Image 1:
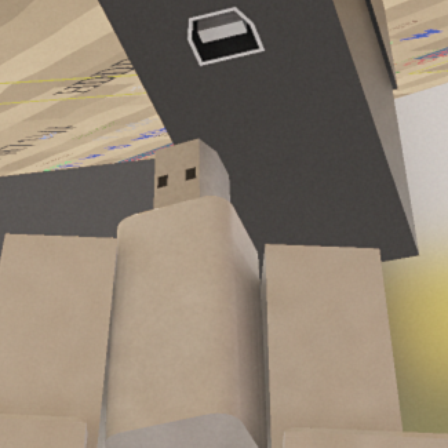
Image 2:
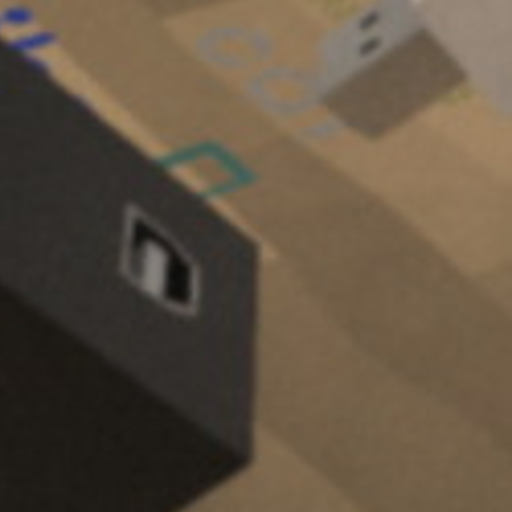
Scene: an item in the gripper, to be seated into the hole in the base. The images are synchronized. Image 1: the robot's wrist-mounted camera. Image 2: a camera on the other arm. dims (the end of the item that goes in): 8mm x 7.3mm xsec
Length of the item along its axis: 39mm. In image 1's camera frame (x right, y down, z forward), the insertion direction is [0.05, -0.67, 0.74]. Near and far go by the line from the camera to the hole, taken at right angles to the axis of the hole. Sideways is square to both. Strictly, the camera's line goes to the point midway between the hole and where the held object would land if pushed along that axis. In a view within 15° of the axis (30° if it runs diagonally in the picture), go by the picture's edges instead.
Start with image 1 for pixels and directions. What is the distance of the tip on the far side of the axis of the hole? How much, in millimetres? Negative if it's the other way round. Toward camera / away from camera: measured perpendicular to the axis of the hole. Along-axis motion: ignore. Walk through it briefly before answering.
Image 1: tip at (187, 163), hole at (222, 35)
Image 2: tip at (345, 96), hole at (160, 265)
Let g be the gap along the axis, d the offset away from image 1's camera, and s the offset to the right in image 1
s ≈ -4.0 mm
In image 1 it looks 15.6 mm out along the axis: 0.66 g + 0.75 d + 0.02 s = 15.6
In image 2 it looks 21.1 mm out along the axis: 0.87 g - 0.07 d - 0.49 s = 21.1
Solving: g = 22.1 mm, d = 1.4 mm
Final answer: 1.4
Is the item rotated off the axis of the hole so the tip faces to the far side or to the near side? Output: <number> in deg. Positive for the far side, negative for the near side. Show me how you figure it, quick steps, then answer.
If it were straight, the item would be seen about 49° from end-on
It's seen about 46° from end-on
Its rear end leans 49 - 46 = 3° to the near side, so its tip points to the far side
Final answer: 3
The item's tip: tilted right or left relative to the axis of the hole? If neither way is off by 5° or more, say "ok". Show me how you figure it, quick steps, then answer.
Tip at (187, 163)
30 mm back along its center line: (188, 378)
If it were straight, that would be at (179, 386)
The difference has a component of 9.5 px right
At about 9.92 px/mm, that's 9.5 / 9.92 = 1.0 mm
Its rear end leans asin(1.0 / 30) = 2° that way, so its tip points left
Final answer: ok
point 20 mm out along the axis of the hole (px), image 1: (221, 143)
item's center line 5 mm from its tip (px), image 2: (391, 65)
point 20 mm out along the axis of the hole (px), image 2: (325, 139)
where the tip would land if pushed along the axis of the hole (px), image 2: (165, 236)
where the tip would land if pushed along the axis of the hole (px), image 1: (192, 41)
